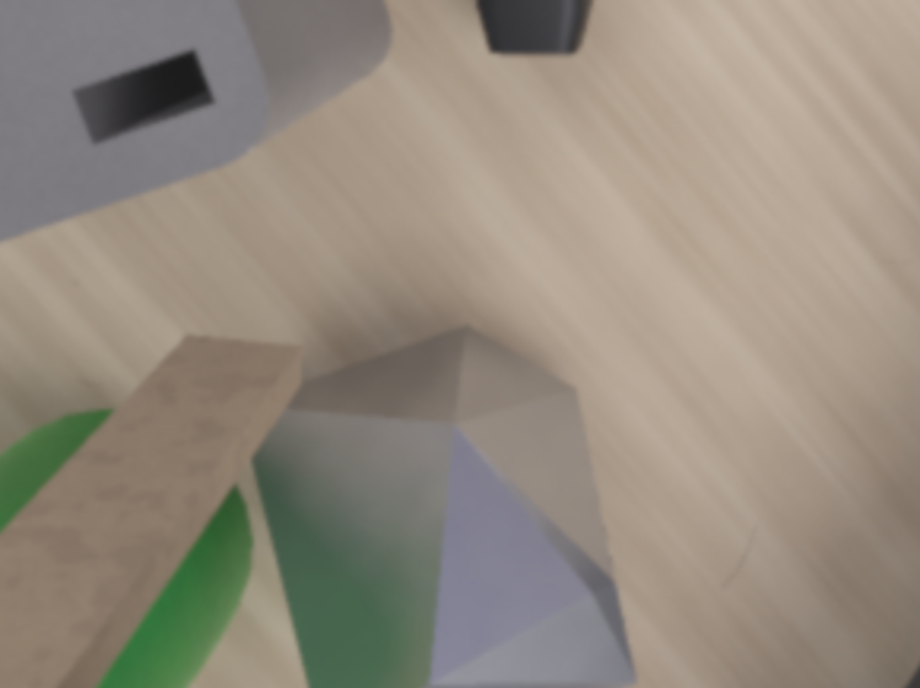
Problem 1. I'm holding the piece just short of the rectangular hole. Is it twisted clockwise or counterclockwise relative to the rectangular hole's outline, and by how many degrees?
Clockwise, 25 degrees.
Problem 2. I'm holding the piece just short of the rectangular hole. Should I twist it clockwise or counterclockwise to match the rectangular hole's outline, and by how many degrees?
Counterclockwise, 25 degrees.
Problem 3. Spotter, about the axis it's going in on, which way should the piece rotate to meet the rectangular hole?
Counterclockwise
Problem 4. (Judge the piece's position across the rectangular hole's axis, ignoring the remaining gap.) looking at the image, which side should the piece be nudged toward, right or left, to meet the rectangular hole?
left
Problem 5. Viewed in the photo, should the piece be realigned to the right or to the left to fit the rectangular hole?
Left
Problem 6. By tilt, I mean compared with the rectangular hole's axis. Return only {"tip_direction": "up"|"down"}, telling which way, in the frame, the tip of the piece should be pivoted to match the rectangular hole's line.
{"tip_direction": "down"}
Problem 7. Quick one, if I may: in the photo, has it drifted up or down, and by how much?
Down, 26.4 mm
